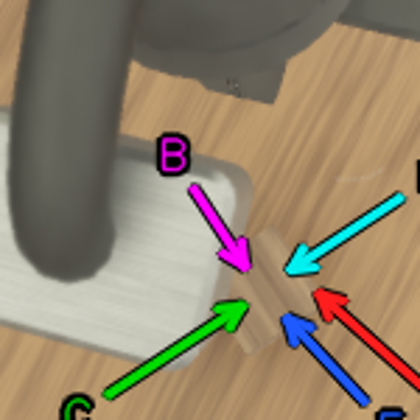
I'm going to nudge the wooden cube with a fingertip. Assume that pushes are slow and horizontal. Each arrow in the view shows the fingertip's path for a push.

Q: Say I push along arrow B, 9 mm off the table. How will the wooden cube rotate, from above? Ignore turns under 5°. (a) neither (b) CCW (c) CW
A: a
